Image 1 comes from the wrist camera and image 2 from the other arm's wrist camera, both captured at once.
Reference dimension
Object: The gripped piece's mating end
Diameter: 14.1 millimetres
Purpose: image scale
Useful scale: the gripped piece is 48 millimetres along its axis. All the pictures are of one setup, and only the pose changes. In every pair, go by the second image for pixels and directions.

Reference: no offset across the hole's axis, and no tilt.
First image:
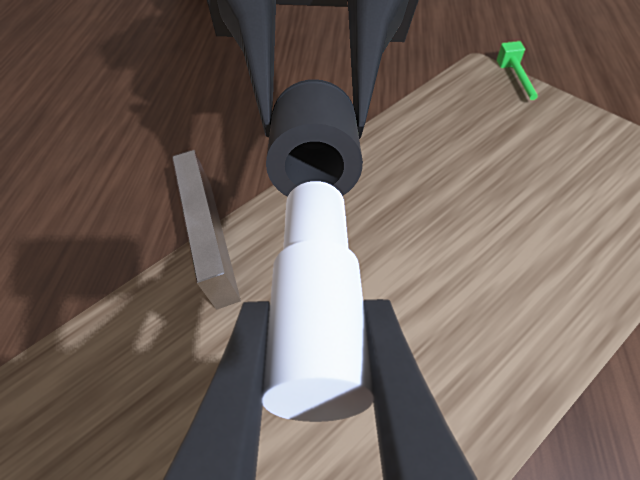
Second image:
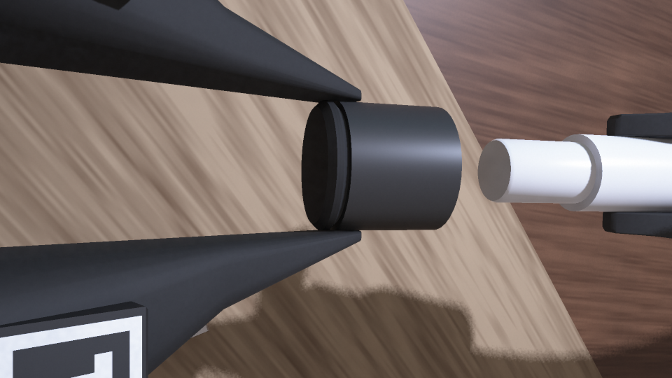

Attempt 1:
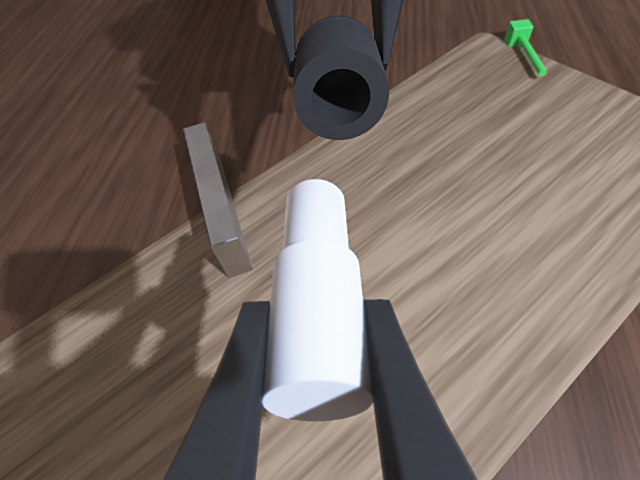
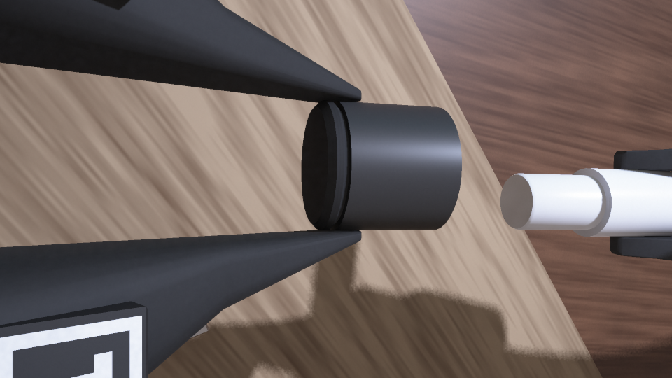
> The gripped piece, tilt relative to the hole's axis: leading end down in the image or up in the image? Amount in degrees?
0°

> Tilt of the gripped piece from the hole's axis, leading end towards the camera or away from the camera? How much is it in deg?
Towards, 1°

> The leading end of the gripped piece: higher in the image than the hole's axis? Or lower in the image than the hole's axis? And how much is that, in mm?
Lower, 7.1 mm
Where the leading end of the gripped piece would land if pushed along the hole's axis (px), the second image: [409, 200]
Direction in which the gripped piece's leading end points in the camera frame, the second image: [-0.96, -0.02, -0.29]
